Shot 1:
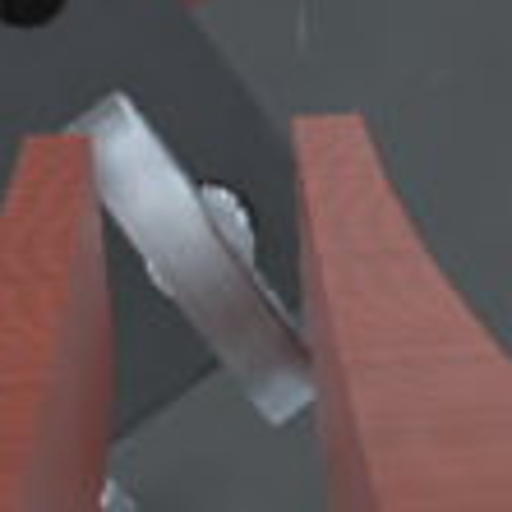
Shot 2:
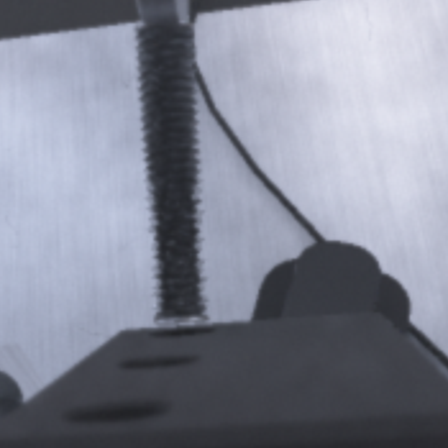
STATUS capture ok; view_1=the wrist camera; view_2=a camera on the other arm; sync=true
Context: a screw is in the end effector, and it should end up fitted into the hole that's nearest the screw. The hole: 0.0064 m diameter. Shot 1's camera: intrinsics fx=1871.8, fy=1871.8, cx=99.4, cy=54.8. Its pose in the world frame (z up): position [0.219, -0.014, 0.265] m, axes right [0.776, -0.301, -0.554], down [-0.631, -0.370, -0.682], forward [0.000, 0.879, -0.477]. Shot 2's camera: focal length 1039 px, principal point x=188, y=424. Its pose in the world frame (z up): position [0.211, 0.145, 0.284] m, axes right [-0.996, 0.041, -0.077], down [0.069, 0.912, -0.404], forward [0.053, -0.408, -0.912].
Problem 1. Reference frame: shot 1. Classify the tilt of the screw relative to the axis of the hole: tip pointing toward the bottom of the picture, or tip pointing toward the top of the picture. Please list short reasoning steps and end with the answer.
Tip at x=205, y=229
30 mm back along its center line: x=198, y=250
If it were straight, that would be at x=195, y=230
The difference has a component of 20.3 px toward the bottom of the picture
At about 19.04 px/mm, that's 20.3 / 19.04 = 1.1 mm
Its back end leans asin(1.1 / 30) = 2° that way, so its tip points toward the top of the picture
Answer: Up
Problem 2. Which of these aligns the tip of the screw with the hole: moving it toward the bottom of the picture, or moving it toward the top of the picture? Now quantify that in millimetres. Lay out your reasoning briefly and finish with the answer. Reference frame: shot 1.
Tip at x=205, y=229, hole at x=207, y=231
Gap along the axis ≈ 1.1 mm
Pushed straight in, it lands at x=205, y=229
Its miss has a component of 2.1 px toward the top of the picture
Scale that way ≈ 14.49 px/mm
Offset = 2.1 / 14.49 = 0.1 mm
Answer: Down, 0.1 mm
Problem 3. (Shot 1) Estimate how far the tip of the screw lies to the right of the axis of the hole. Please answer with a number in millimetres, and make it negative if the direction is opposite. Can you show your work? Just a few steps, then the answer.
Tip at x=205, y=229, hole at x=207, y=231
Gap along the axis ≈ 1.1 mm
Pushed straight in, it lands at x=205, y=229
Its miss has a component of 2.1 px to the left
Scale that way ≈ 14.45 px/mm
Offset = 2.1 / 14.45 = 0.1 mm
Answer: -0.1
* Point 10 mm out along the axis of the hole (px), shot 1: x=205, y=232
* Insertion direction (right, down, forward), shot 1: [0.07, 0.09, 0.99]
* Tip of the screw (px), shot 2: x=181, y=321
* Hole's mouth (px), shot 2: x=182, y=332
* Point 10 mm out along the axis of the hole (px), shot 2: x=174, y=232
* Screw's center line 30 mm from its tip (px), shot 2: x=163, y=11
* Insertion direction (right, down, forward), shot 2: [0.08, 0.98, 0.19]
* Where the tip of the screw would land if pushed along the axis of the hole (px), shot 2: x=182, y=332
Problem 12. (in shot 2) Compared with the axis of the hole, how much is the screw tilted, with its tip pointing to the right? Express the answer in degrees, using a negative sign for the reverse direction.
-1
